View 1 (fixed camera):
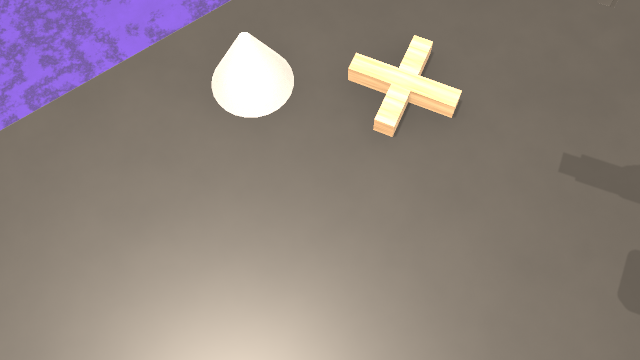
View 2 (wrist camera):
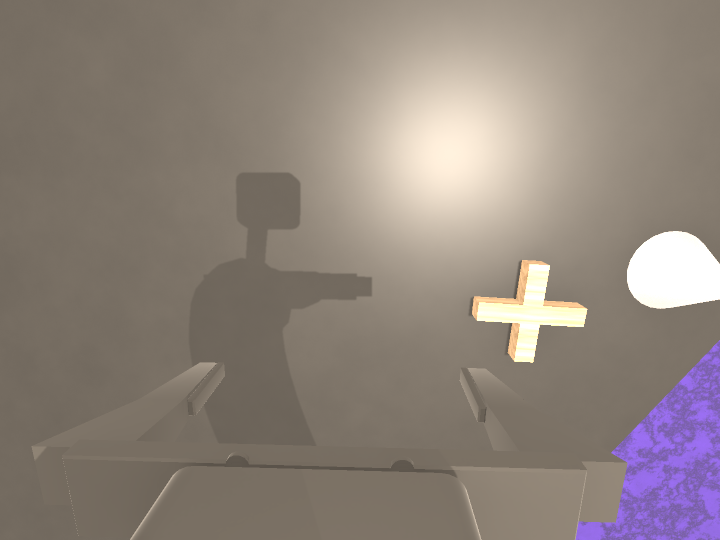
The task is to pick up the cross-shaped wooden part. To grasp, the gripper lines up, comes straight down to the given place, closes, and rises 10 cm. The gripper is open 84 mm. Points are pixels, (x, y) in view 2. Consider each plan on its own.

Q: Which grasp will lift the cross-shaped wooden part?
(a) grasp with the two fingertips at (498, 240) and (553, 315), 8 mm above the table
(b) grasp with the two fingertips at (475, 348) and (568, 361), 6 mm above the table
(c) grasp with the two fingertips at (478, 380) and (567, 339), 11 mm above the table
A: (b)

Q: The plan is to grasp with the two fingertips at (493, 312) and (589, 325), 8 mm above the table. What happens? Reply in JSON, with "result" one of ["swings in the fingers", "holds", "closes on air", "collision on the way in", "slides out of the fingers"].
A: {"result": "collision on the way in"}

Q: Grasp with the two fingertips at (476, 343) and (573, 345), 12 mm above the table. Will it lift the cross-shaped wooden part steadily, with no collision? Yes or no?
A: Yes

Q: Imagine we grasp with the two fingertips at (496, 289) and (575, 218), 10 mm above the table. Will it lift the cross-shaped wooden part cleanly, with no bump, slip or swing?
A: No
